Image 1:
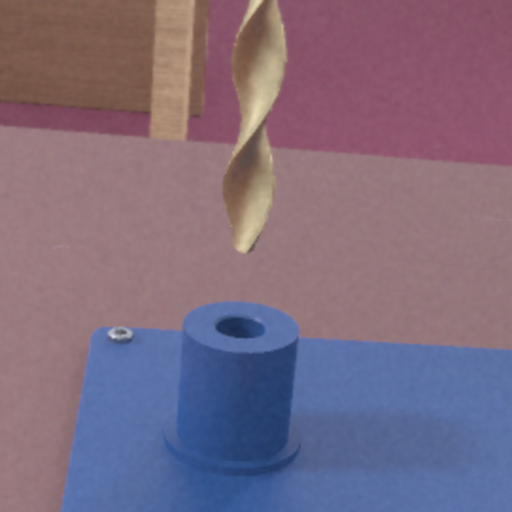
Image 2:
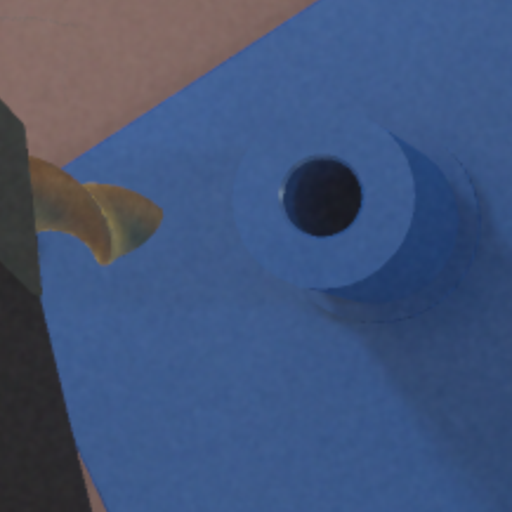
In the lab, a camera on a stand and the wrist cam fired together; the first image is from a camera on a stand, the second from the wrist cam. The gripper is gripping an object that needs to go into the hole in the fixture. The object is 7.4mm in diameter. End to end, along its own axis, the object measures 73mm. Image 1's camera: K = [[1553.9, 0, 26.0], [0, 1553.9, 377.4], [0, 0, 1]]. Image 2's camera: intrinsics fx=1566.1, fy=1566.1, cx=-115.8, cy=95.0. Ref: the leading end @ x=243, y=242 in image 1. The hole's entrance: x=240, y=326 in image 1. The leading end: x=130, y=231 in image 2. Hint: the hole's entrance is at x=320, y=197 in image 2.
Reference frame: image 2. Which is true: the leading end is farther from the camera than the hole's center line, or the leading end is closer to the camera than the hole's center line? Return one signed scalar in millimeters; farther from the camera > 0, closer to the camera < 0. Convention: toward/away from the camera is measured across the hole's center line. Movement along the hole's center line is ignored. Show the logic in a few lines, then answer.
Image 2: leading end at x=130, y=231, hole at x=320, y=197
Image 1: leading end at x=243, y=242, hole at x=240, y=326
Let g be the gap along the axis, d the offset away from image 2's camera, and s the offset downward in image 2
s ≈ 9.3 mm
In image 2 it looks 14.0 mm out along the axis: 0.31 g + 0.95 d - 0.09 s = 14.0
In image 1 it looks 12.0 mm out along the axis: 0.9 g - 0.3 d - 0.32 s = 12.0
Solving: g = 19.7 mm, d = 9.2 mm
=> 9.2
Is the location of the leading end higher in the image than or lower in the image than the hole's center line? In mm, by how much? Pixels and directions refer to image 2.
lower, 9.3 mm
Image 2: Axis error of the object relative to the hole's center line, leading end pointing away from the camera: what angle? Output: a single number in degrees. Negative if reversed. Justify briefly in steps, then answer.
If it were straight, the object would be seen about 24° from end-on
It's seen about 24° from end-on
Its rear end leans 24 - 24 = 0°
=> 0
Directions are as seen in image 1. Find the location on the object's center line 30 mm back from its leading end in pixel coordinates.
x=260, y=38
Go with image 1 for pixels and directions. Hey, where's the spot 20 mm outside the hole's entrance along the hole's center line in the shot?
x=250, y=207
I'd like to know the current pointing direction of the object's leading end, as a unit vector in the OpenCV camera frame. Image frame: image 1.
[-0.01, 0.88, 0.47]
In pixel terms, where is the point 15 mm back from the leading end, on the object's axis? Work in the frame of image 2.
x=61, y=211
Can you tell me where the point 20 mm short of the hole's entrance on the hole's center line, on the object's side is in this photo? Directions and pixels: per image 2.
x=255, y=167
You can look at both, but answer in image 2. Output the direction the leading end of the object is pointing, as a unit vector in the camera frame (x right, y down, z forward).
[0.52, 0.19, 0.83]
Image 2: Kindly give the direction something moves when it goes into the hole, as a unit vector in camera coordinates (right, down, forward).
[0.52, 0.19, 0.83]
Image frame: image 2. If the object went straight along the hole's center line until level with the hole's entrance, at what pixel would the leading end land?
x=206, y=253
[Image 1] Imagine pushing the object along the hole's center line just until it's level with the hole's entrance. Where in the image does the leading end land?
x=233, y=364
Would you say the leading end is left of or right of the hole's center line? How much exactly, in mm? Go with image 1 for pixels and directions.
left, 0.6 mm
